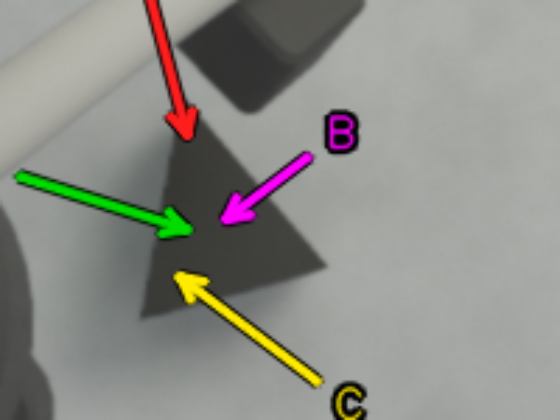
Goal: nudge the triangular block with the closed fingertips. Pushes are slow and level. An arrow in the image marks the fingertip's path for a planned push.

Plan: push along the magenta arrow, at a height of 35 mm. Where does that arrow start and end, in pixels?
From [307, 157] to [225, 219]

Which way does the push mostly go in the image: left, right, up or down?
left

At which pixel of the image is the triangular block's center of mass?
[212, 233]

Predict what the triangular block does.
It slides along with almost no turn.
